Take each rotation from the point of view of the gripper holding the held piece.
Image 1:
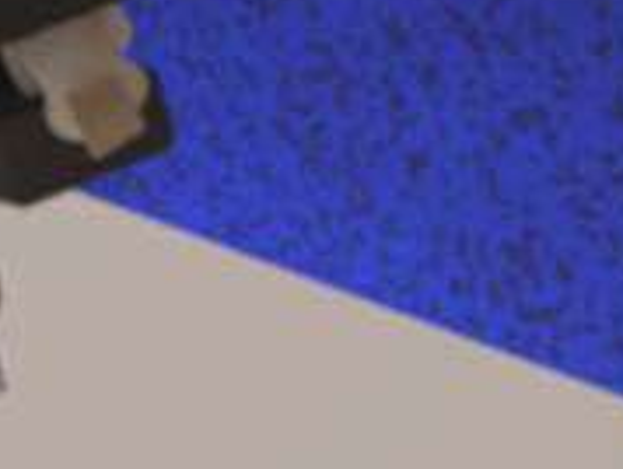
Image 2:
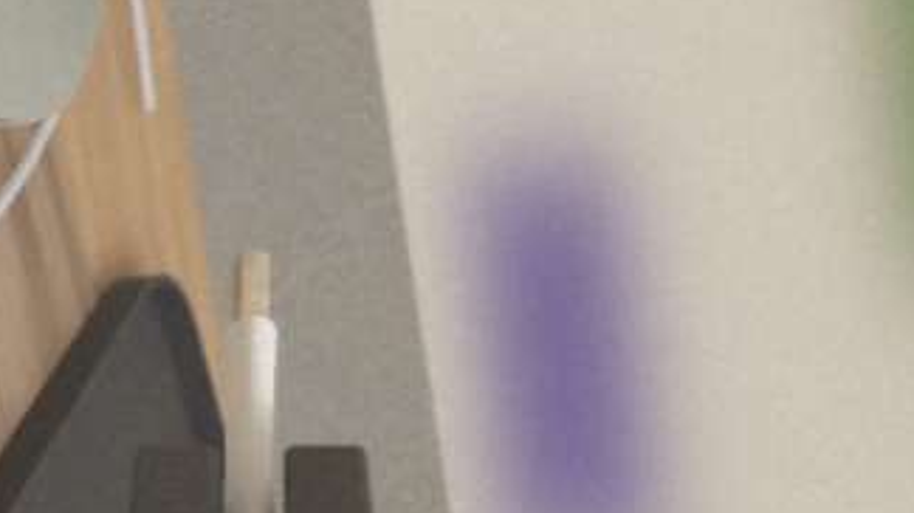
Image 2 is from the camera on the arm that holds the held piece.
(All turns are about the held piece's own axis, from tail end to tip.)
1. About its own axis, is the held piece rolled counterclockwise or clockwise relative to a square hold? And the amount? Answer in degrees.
14 deg clockwise
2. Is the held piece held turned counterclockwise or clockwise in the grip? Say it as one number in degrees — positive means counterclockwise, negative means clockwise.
-14
